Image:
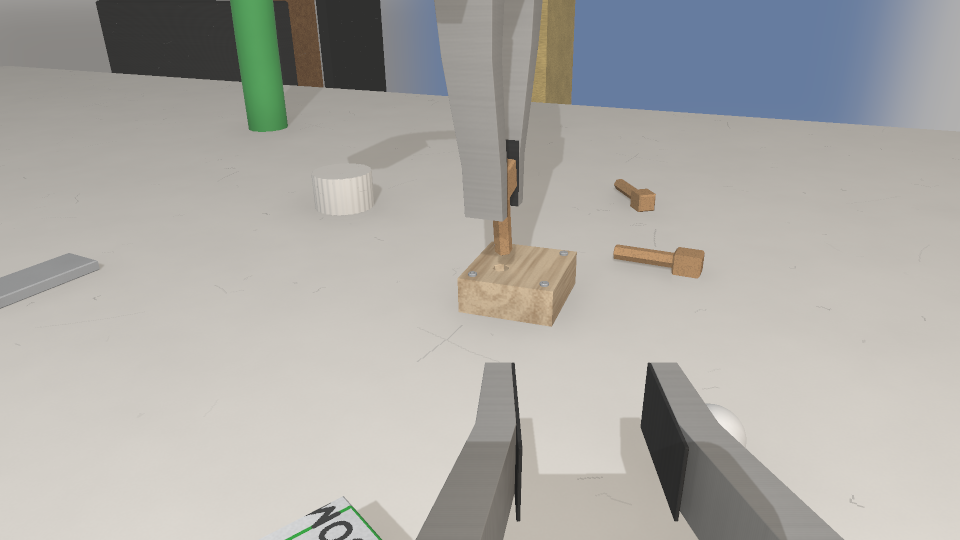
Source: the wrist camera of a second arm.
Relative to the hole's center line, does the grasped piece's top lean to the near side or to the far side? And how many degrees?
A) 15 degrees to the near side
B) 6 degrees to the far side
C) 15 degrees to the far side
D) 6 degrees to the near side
A

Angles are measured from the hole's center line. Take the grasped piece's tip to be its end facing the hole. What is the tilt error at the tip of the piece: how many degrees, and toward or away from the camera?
15° away from the camera

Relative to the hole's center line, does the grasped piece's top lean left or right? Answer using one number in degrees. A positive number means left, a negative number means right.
3

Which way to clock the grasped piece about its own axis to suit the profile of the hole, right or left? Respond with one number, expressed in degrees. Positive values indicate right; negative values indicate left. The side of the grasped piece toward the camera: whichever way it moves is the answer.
2

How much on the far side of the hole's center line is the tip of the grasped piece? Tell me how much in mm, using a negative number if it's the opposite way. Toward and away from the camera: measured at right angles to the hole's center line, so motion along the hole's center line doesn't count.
-6.0

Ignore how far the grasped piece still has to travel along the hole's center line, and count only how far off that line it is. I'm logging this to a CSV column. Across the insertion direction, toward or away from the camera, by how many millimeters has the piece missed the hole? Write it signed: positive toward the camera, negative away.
6.0
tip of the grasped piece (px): [503, 250]
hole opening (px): [501, 267]
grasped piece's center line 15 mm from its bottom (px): [502, 224]

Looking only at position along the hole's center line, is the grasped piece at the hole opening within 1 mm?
no
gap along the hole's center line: 11.4 mm
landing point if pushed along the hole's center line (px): [503, 272]
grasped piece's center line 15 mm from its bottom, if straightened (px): [503, 220]
